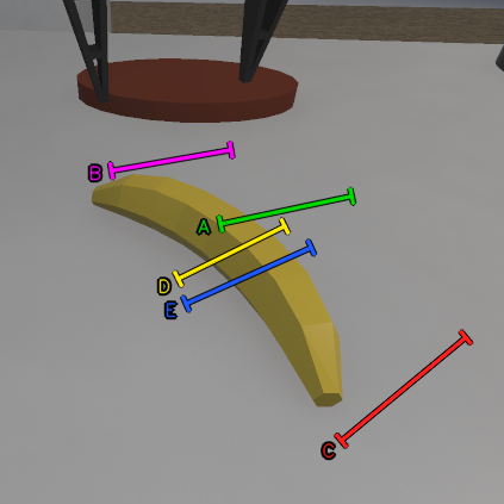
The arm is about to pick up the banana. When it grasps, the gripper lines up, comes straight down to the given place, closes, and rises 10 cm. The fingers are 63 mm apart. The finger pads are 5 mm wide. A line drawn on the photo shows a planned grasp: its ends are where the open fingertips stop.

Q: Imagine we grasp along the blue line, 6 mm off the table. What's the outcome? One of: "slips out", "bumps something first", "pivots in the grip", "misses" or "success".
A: success
